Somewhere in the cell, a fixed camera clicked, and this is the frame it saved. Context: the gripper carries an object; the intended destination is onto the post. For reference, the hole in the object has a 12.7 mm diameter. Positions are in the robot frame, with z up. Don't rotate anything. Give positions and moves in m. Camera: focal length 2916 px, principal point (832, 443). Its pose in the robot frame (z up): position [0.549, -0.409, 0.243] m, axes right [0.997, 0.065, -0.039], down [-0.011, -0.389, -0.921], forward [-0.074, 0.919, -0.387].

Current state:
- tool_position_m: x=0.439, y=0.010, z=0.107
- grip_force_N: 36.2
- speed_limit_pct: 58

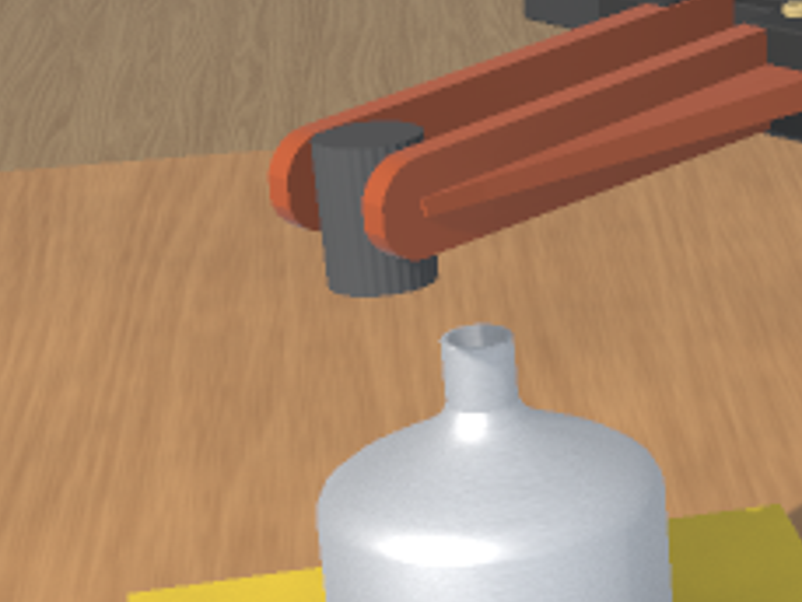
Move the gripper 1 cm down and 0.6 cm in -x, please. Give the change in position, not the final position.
x=-0.006, y=0.000, z=-0.010
